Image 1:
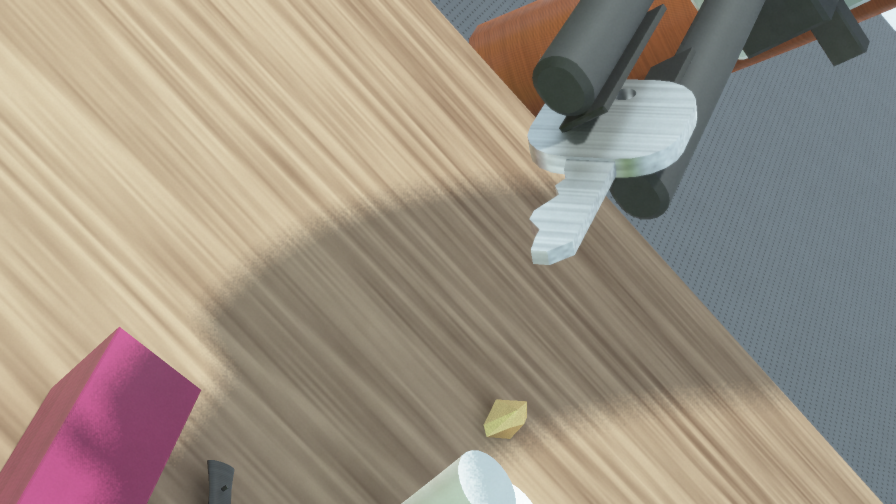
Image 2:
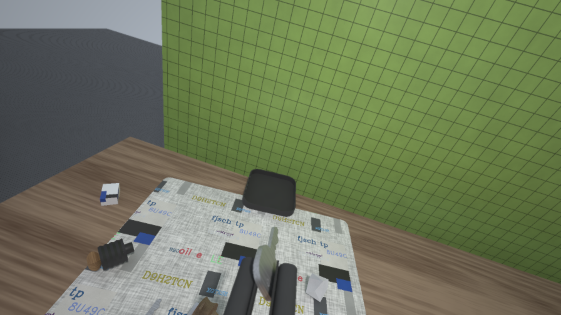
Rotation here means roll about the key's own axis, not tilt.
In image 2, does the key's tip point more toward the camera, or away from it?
away

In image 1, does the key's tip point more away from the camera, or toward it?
toward

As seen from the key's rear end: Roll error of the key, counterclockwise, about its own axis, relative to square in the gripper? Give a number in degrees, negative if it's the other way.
+29
